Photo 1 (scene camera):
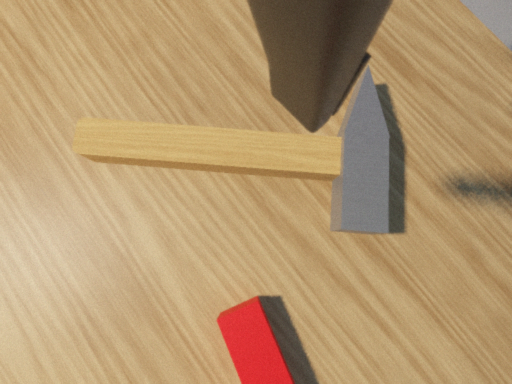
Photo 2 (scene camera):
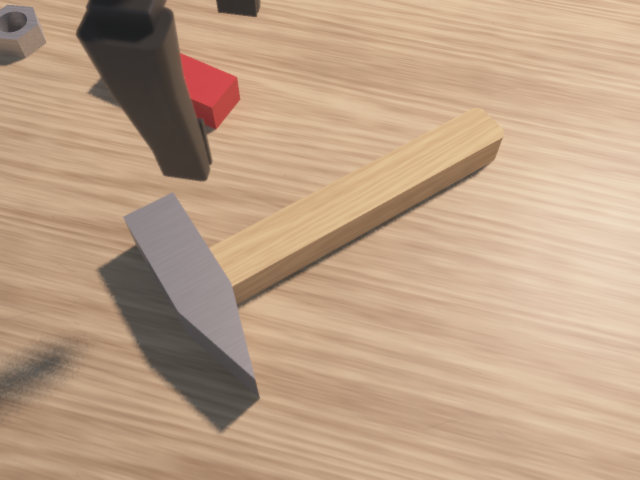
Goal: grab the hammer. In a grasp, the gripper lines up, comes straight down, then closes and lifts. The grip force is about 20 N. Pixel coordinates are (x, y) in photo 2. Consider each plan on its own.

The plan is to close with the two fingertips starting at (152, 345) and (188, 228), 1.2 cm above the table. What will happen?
A finger hits the hammer on the way in.

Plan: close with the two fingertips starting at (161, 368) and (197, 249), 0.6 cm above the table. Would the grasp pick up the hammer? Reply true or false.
false

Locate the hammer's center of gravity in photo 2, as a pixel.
(210, 273)
